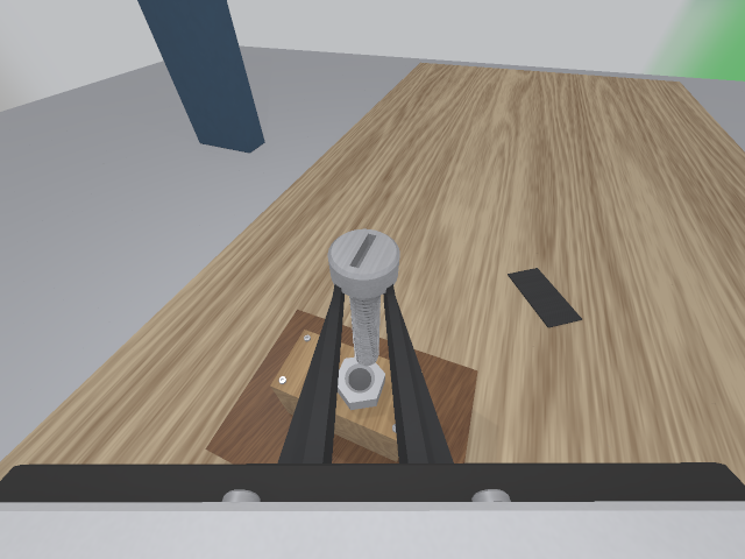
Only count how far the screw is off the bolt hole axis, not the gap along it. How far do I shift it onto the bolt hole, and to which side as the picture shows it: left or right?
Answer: 4 mm to the left

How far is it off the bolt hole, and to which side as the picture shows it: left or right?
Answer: 4 mm to the right

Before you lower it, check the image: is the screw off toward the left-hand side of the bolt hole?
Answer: No
